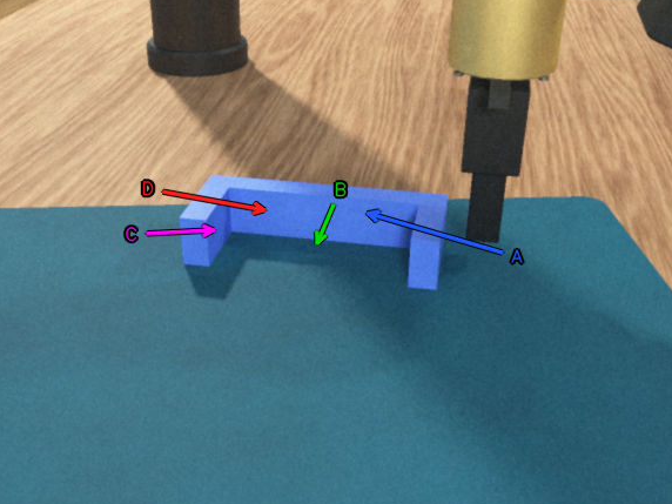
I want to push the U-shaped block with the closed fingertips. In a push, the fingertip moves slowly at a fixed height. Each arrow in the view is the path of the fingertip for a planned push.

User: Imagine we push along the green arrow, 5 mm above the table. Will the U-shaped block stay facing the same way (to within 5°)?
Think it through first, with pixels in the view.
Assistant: The push goes from [333, 205] to [317, 242].
In the view, it goes mostly down.
The center of mass is at [320, 220]. Projected to the push's height, it's at [320, 234].
The push's line passes through the center of mass.
Pushing down, through the center of mass, slides it with almost no turn.
Answer: Yes
